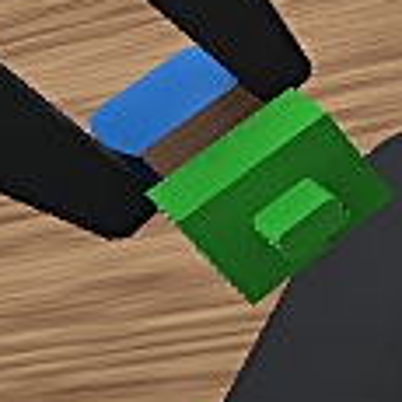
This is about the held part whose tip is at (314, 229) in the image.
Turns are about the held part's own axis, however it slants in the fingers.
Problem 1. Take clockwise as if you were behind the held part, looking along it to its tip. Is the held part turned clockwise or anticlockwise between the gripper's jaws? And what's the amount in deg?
8° anticlockwise

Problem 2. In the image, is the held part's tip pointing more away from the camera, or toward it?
Toward
